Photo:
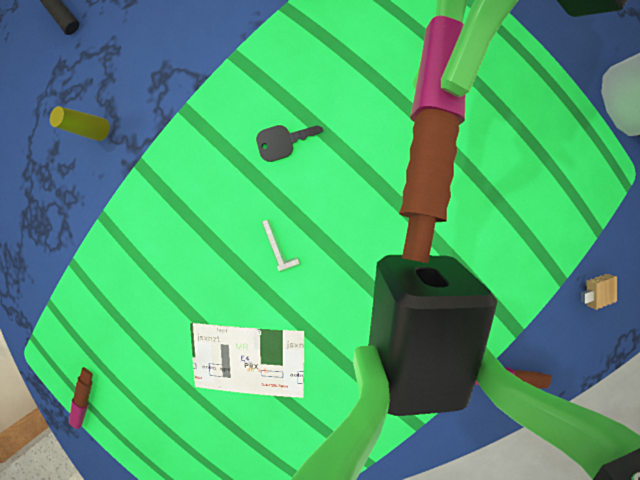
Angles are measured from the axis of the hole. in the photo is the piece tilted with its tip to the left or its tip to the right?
left

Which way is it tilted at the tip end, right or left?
left

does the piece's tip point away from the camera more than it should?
no

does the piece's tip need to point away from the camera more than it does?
yes

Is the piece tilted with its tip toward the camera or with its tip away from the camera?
It's tilted 19° with its tip toward the camera.

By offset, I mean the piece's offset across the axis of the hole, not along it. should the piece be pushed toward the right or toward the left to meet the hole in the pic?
toward the right

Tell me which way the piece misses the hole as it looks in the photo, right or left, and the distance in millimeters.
Left, 5 millimeters

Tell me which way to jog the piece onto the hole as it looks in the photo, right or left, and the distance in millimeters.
Right, 5 millimeters

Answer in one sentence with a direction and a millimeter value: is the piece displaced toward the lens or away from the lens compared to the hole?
It is displaced 3 mm away from the lens.

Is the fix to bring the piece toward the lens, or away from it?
Toward the lens, 3 mm.

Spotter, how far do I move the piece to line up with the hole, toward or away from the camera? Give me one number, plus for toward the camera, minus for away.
+3 mm
